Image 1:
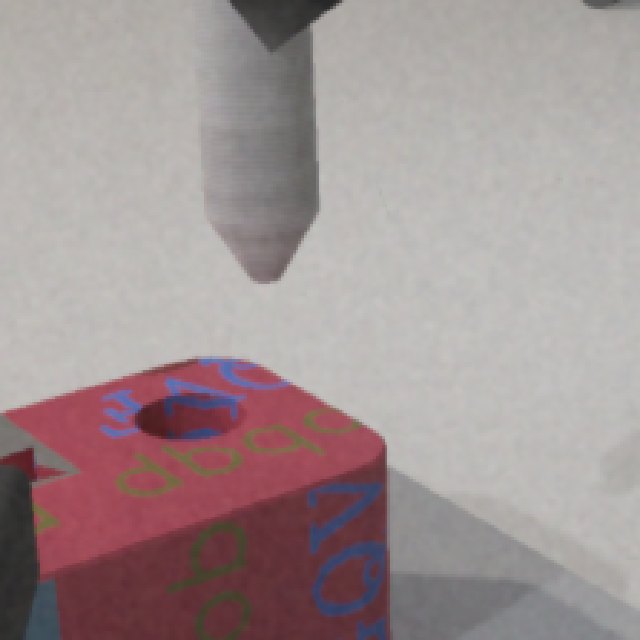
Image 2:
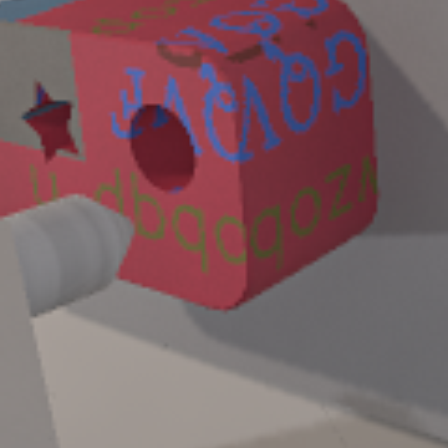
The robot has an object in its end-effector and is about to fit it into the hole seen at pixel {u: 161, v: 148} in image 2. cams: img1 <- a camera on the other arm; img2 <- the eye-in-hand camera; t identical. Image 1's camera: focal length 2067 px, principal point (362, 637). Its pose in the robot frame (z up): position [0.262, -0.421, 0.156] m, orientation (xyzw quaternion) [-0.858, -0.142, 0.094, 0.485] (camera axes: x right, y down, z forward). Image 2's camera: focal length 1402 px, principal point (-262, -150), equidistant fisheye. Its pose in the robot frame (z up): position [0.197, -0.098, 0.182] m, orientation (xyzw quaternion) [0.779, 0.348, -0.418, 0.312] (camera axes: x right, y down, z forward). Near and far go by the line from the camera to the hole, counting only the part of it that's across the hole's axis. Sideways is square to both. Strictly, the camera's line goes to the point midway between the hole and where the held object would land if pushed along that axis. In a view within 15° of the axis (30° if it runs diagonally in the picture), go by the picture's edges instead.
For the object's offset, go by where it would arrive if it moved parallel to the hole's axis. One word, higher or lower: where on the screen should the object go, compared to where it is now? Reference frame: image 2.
higher
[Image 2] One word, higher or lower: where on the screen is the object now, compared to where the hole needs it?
lower
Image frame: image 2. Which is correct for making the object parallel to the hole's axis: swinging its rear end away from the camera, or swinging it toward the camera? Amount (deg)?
6° away
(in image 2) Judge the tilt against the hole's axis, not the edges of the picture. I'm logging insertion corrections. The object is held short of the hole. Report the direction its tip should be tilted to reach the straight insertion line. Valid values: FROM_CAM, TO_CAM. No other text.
TO_CAM
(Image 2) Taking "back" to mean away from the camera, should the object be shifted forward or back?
back
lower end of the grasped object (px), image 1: (266, 280)
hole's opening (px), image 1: (190, 416)
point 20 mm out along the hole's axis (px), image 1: (177, 237)
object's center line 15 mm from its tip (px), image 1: (258, 134)
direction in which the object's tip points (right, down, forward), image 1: [0.04, 0.91, 0.40]
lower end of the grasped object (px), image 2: (125, 228)
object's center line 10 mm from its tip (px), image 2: (65, 250)
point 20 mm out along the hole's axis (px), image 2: (45, 200)
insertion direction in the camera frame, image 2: [0.87, -0.19, 0.46]
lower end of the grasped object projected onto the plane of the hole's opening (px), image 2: (208, 187)
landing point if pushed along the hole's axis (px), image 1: (272, 409)
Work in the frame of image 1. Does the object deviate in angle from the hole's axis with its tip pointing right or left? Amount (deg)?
0°
